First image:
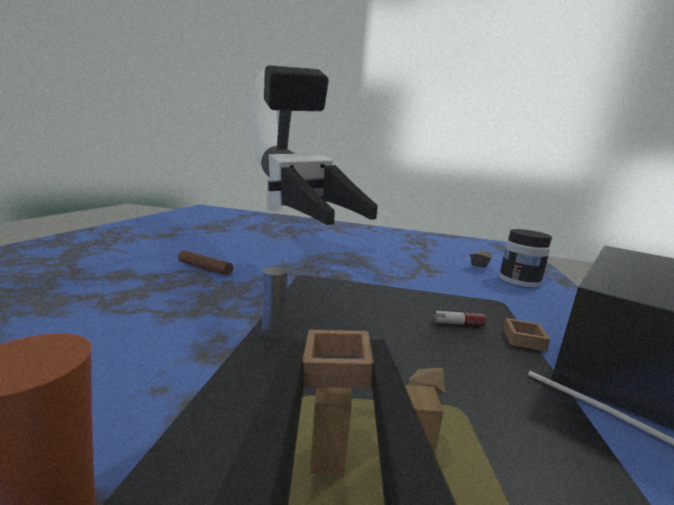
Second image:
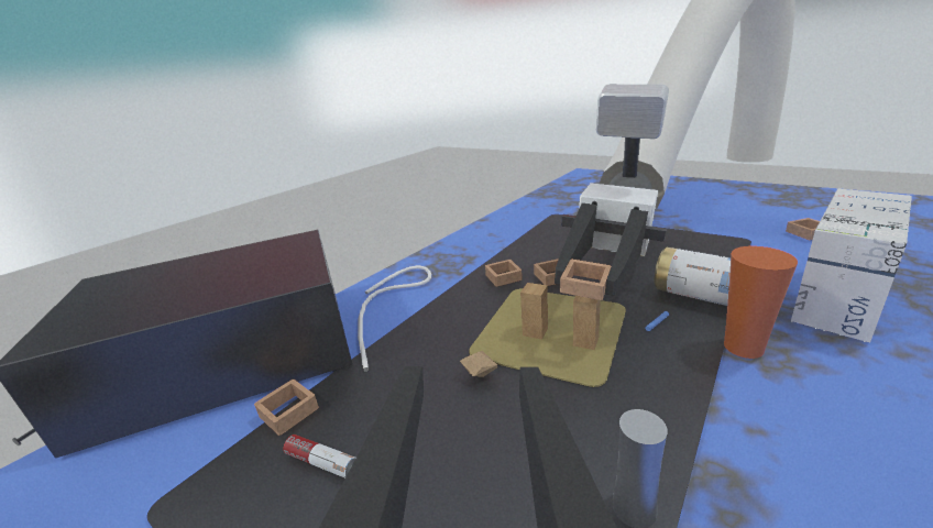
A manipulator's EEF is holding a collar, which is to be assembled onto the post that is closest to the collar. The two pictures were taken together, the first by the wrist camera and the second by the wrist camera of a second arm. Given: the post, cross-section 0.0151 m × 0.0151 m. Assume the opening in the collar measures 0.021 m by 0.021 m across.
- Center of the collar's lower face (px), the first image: (337, 368)
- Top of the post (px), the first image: (333, 391)
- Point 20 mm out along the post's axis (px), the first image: (337, 350)
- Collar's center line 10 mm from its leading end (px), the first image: (338, 346)
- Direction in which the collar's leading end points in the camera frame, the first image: [-0.02, 0.97, 0.22]
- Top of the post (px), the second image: (587, 296)
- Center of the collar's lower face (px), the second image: (585, 285)
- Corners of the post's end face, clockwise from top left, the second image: (578, 289), (600, 293), (596, 304), (573, 300)
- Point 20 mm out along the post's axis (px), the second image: (587, 270)
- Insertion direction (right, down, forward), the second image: [0.09, 0.90, 0.42]
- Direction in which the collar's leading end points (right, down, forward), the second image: [0.06, 0.87, 0.48]
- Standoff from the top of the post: 10 mm
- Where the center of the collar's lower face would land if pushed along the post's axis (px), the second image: (584, 298)
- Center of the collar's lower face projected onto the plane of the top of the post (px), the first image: (336, 387)
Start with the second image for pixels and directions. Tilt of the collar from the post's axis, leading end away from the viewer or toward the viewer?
Away
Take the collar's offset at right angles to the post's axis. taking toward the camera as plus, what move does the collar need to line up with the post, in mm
-2 mm
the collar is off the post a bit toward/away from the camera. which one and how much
toward, 2 mm
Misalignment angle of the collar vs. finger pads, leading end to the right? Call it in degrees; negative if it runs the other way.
1
